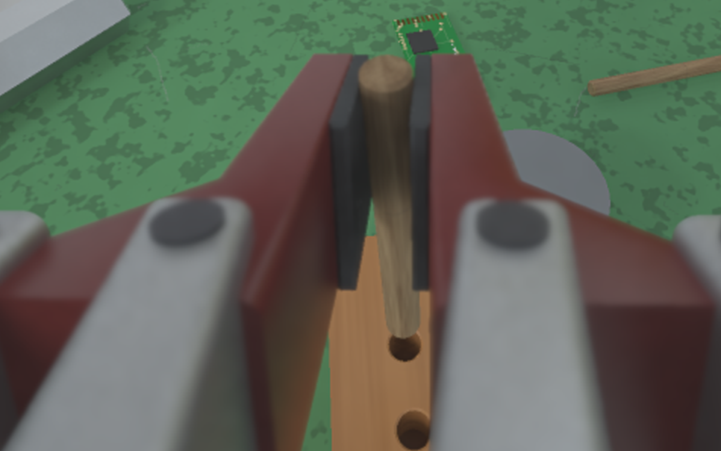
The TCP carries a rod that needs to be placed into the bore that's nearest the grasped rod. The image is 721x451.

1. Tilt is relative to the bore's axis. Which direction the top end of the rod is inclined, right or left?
It is inclined to the left.

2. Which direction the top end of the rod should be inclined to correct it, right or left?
It should be inclined to the right.

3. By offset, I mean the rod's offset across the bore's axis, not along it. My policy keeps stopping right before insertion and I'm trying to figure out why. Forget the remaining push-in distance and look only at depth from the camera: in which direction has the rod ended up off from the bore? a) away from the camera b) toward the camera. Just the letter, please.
b

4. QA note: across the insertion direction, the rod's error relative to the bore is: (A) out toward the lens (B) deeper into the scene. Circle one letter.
A

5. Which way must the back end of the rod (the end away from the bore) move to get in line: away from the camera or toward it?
Toward it

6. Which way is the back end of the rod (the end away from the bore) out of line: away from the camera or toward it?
Away from the camera
